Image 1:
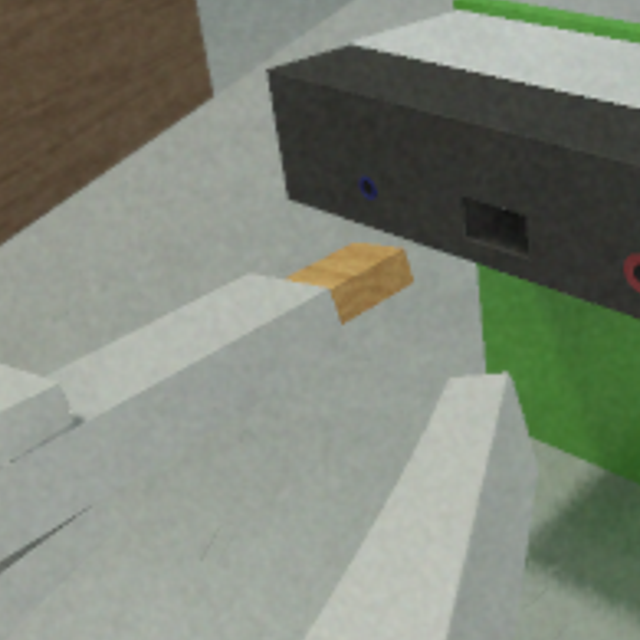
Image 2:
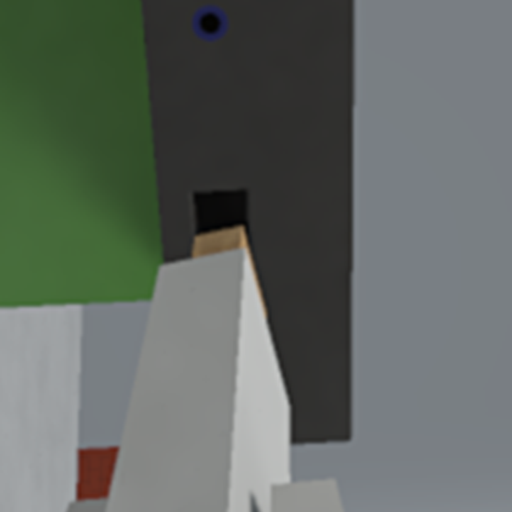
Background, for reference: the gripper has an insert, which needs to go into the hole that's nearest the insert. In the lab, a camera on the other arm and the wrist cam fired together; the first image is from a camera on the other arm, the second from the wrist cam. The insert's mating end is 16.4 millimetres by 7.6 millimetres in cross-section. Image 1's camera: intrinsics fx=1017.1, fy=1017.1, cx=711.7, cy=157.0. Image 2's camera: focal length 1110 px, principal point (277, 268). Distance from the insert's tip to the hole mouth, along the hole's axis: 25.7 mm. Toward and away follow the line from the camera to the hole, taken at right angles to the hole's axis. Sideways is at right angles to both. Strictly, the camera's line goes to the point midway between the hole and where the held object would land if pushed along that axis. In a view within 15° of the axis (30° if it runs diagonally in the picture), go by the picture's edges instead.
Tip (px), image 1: (385, 261)
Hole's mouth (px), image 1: (493, 227)
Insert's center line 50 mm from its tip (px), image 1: (150, 390)
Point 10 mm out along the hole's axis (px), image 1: (462, 244)
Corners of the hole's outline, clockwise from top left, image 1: (461, 198), (524, 217), (527, 257), (464, 237)
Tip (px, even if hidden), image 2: (231, 274)
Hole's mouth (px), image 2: (222, 237)
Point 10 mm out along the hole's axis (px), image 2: (222, 263)
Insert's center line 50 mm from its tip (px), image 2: (216, 453)
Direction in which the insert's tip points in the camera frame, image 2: [0.00, -0.43, 0.90]
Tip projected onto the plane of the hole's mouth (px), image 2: (228, 207)
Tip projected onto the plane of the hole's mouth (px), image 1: (472, 215)

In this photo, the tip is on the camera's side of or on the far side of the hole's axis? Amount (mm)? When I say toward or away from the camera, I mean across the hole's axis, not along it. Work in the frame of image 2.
Camera's side, 6 mm

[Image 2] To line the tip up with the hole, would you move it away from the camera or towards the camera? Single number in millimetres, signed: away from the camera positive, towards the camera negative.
6

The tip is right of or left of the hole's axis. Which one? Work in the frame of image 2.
Right

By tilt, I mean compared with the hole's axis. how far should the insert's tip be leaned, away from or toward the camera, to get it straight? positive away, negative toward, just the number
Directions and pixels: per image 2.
-3°

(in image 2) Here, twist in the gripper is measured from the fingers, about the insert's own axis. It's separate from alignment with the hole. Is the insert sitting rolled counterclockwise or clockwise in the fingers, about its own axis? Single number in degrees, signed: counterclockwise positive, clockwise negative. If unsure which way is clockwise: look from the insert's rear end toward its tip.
7

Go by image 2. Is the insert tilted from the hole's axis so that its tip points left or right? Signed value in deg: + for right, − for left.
3

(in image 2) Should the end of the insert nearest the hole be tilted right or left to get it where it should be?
left

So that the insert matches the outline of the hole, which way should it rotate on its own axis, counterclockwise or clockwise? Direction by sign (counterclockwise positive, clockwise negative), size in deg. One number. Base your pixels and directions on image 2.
-12

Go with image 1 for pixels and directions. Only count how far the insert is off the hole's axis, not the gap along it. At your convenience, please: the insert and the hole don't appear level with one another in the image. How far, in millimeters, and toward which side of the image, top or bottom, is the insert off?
Toward the top, 5 mm

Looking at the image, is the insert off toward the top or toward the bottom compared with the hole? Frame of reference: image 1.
It's off toward the top of the image.

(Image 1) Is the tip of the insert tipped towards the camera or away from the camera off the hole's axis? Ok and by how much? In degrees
Towards, 4°

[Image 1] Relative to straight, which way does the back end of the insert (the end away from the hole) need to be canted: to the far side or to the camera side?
Camera side
